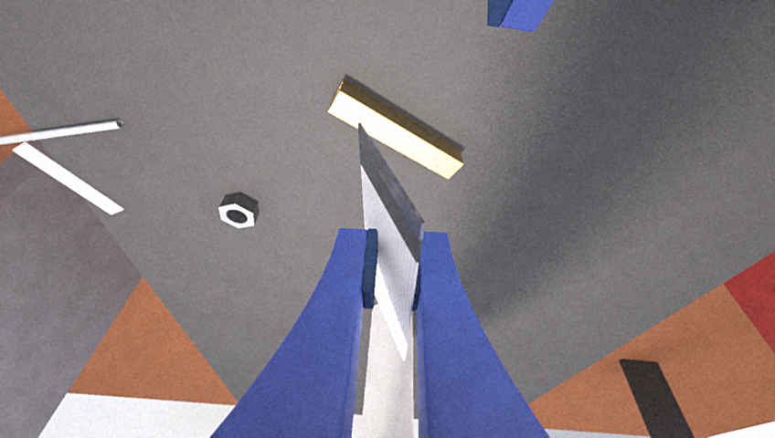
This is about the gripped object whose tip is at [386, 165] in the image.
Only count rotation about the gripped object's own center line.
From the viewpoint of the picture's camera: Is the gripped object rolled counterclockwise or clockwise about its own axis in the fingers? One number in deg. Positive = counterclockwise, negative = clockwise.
+25
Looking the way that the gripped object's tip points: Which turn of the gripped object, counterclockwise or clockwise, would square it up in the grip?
counterclockwise
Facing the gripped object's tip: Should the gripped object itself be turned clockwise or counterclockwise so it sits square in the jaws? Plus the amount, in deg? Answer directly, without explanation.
25 deg clockwise
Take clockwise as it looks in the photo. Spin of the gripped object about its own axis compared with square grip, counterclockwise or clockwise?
counterclockwise
